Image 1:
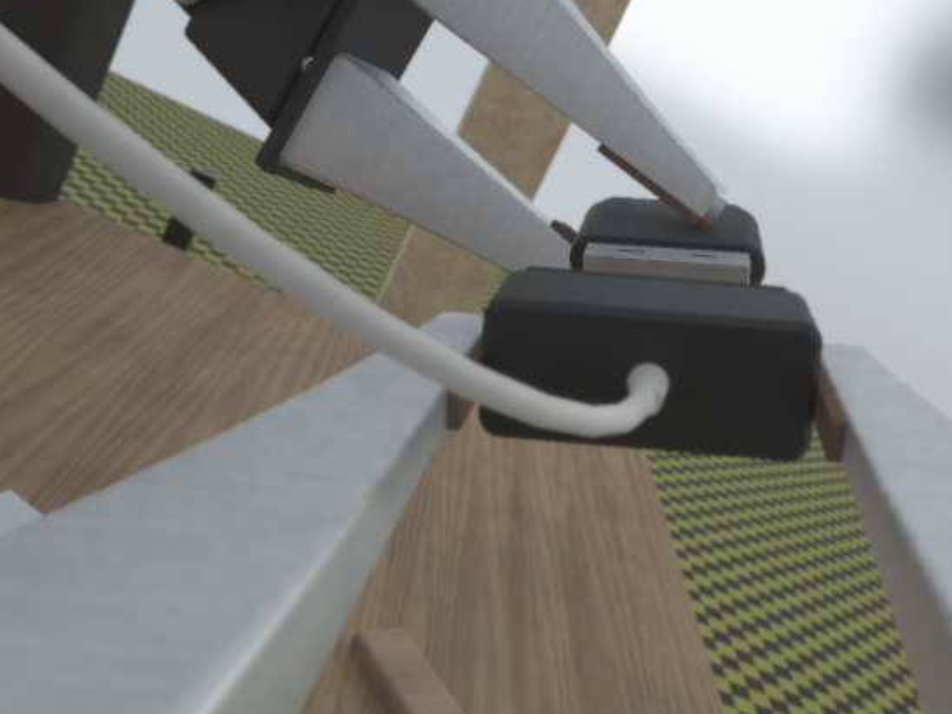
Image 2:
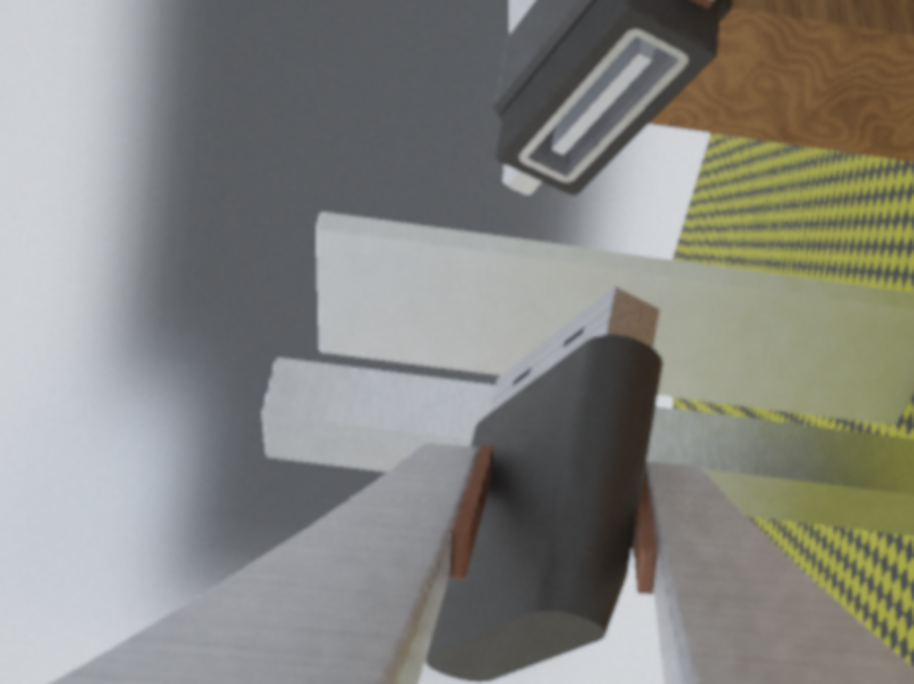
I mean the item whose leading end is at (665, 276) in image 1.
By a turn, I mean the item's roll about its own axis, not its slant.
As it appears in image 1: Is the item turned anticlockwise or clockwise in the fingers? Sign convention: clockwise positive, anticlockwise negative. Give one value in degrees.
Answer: -29

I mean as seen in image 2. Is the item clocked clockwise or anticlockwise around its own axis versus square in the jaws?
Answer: clockwise

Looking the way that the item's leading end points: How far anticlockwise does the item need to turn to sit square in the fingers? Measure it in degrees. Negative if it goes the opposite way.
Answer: 29
